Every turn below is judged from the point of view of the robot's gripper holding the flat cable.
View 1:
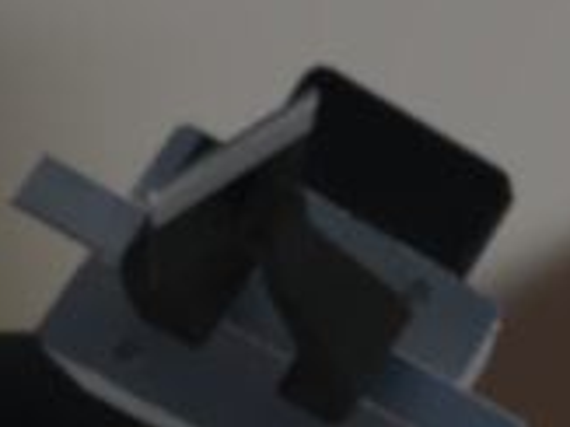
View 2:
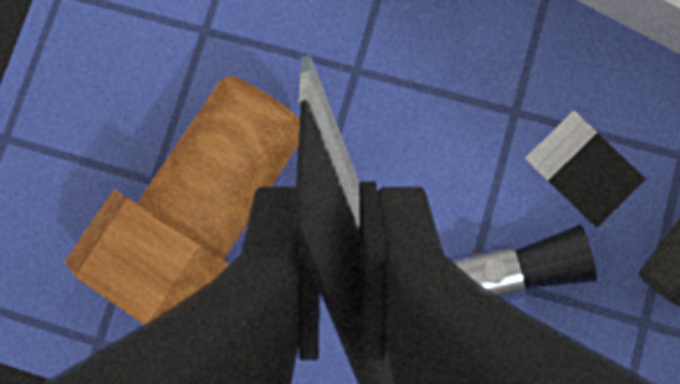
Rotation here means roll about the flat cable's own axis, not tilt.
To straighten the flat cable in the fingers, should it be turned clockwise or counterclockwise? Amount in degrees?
19.5° clockwise
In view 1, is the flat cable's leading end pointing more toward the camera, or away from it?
Toward
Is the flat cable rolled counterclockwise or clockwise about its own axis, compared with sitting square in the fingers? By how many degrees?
19.5° counterclockwise
